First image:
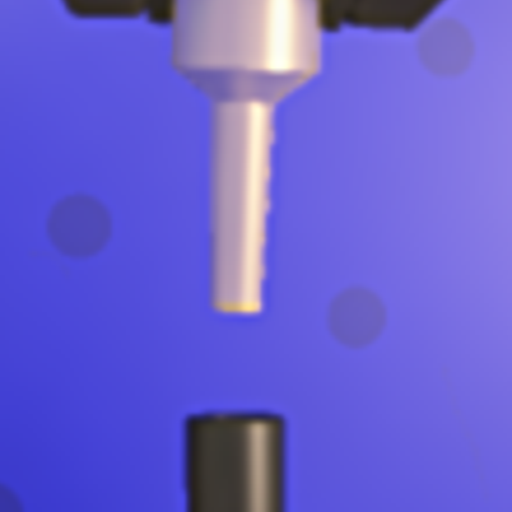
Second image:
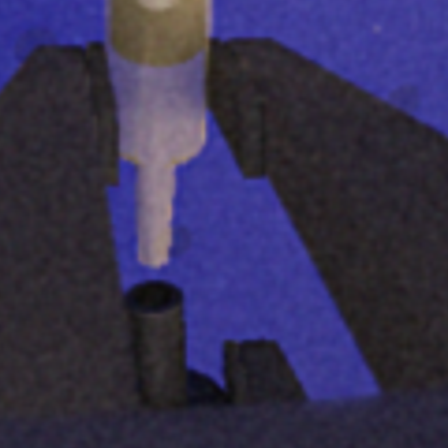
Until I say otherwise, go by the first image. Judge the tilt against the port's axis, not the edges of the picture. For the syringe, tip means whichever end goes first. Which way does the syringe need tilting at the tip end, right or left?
Right

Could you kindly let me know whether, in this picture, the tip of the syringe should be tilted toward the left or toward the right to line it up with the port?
The tip should be tilted toward the right.

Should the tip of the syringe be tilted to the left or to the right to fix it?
The tip should be tilted to the right.

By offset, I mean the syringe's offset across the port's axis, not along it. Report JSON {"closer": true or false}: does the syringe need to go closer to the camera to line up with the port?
{"closer": false}

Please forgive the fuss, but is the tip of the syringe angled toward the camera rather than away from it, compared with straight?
No

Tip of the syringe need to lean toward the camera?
Yes

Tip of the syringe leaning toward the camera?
No
